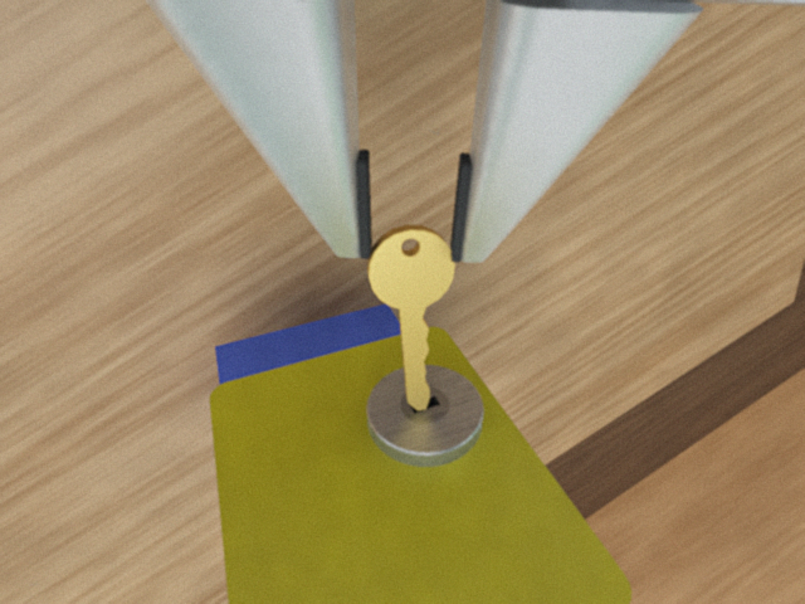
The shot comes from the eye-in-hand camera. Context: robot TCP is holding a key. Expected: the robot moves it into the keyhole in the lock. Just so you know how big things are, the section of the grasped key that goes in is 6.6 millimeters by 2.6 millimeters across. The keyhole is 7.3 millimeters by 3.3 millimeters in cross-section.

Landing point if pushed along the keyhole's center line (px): (420, 409)

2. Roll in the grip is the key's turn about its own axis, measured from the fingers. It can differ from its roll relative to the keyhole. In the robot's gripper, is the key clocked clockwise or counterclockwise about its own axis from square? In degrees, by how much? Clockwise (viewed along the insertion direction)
Counterclockwise, 11 degrees

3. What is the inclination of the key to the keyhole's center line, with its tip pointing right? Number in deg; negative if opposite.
+4

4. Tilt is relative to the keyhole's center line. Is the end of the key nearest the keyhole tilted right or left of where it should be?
right
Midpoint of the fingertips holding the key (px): (410, 253)
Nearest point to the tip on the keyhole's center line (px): (424, 401)

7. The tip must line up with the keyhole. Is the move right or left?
Right

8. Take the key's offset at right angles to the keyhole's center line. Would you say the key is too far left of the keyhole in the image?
Yes

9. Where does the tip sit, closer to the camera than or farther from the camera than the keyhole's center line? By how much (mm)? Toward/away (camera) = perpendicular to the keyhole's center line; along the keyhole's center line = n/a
Closer, 1.6 mm

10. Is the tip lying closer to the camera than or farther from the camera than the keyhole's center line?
Closer

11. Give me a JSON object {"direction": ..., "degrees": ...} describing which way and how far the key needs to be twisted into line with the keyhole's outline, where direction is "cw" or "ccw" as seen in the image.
{"direction": "ccw", "degrees": 12}
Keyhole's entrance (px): (424, 404)
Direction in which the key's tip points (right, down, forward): [0.07, 0.87, 0.49]
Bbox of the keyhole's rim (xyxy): [409, 395, 440, 413]

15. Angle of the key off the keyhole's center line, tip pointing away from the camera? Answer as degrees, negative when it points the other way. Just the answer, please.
-8
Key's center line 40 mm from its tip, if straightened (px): (421, 272)
